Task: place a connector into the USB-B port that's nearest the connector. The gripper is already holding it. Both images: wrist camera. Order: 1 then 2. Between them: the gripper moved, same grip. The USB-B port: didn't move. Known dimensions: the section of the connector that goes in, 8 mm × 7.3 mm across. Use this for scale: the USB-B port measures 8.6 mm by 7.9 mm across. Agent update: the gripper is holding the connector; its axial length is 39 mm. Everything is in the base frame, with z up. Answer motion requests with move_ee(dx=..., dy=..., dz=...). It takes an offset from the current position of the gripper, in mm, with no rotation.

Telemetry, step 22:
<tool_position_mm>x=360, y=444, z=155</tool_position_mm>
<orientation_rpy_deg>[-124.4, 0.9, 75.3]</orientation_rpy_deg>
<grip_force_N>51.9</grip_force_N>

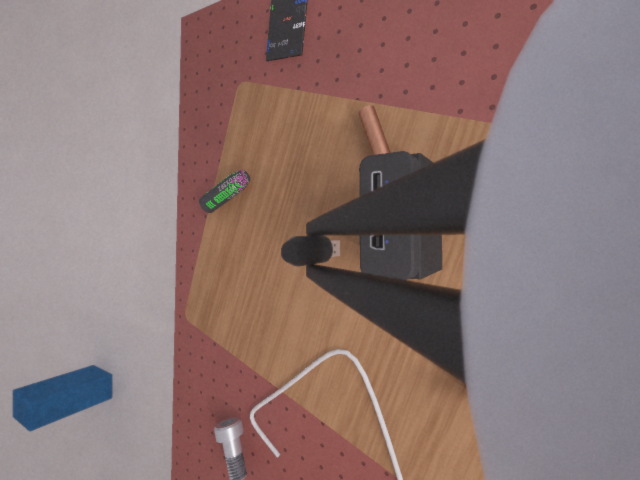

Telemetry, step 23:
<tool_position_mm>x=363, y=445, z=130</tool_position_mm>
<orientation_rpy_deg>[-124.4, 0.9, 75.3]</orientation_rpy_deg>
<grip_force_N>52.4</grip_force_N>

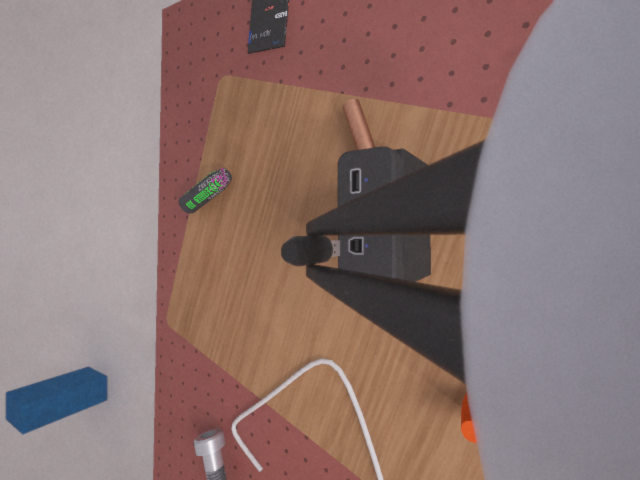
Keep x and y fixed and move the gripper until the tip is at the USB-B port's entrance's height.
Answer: move_ee(dx=0, dy=0, dz=-27)
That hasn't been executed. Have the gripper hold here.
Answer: move_ee(dx=0, dy=0, dz=0)
